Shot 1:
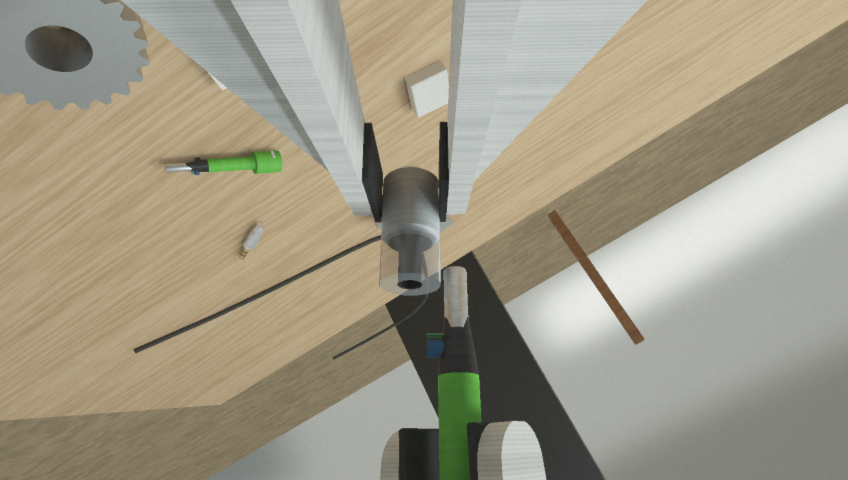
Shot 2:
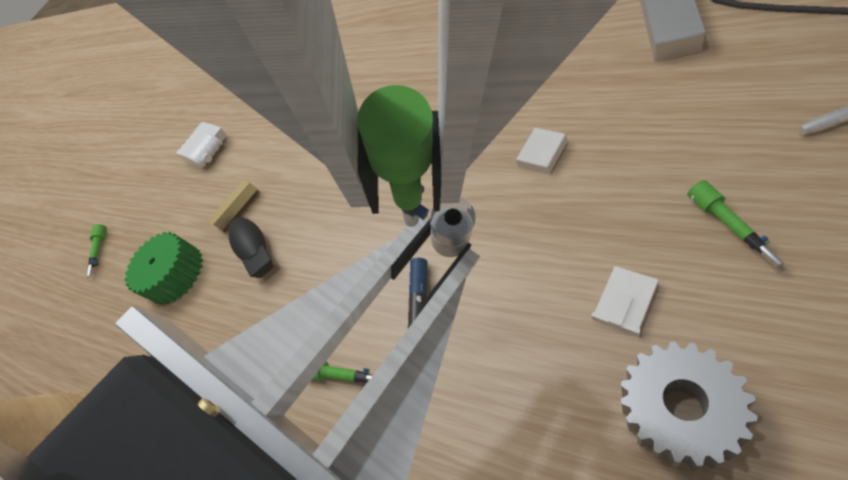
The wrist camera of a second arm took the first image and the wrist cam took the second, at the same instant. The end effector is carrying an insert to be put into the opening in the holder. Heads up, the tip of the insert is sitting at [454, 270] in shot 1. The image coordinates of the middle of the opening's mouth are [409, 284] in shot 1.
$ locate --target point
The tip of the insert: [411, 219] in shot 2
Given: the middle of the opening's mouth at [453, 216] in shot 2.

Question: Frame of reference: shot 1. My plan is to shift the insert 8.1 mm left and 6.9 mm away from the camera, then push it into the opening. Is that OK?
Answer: Yes. It's already straight, so go ahead.
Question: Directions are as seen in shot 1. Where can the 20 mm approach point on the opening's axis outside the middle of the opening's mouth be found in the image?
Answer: [408, 396]
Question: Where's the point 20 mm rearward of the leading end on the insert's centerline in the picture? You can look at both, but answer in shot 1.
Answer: [458, 390]
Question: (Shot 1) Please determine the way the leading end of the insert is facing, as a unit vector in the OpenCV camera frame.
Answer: [0.00, -0.89, 0.45]
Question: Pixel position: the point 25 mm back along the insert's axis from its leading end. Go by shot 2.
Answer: [405, 184]
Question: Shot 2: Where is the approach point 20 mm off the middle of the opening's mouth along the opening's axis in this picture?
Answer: [456, 189]
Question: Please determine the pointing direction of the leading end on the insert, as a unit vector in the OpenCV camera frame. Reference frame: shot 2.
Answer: [0.02, 0.25, 0.97]
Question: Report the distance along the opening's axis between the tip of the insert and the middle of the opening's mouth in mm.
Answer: 0.1 mm
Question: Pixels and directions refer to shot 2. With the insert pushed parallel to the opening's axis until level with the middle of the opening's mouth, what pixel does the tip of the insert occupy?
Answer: [411, 219]
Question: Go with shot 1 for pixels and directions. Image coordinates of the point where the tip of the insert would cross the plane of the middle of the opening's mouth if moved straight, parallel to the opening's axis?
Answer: [454, 269]
